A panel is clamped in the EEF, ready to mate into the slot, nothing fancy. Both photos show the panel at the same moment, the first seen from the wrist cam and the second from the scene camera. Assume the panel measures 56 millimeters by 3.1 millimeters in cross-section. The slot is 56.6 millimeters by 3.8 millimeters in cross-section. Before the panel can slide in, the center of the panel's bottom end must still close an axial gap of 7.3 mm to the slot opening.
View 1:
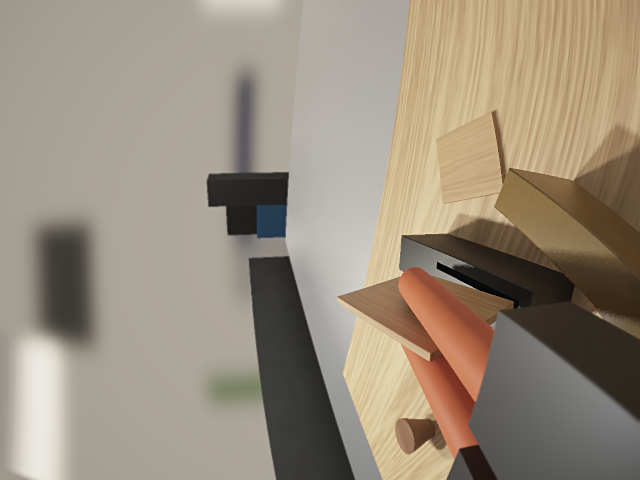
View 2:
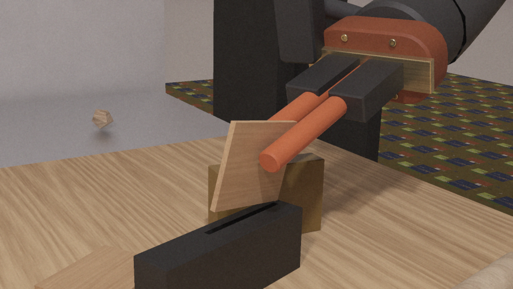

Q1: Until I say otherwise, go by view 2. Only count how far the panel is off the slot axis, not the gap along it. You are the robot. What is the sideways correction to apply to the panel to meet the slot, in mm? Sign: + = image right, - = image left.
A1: -1.0 mm
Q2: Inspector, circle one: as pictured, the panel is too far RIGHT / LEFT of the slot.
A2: Right
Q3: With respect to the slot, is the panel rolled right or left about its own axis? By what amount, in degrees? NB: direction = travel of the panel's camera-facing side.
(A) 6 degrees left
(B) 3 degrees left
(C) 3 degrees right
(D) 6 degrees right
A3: C
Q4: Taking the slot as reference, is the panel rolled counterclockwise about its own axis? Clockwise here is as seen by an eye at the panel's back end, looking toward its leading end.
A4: yes
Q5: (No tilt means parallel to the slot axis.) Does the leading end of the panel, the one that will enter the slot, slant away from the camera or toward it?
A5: toward
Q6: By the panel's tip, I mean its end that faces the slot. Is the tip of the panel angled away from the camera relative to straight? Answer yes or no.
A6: no
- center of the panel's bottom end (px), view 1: (459, 287)
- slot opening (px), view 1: (472, 282)
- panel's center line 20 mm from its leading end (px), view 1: (428, 301)
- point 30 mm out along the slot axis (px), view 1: (417, 290)
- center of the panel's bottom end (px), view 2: (245, 205)
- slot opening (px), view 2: (243, 217)
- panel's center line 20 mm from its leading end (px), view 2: (254, 169)
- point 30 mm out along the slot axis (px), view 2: (244, 163)
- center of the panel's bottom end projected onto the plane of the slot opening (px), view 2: (245, 218)
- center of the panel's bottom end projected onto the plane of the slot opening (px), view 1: (471, 285)
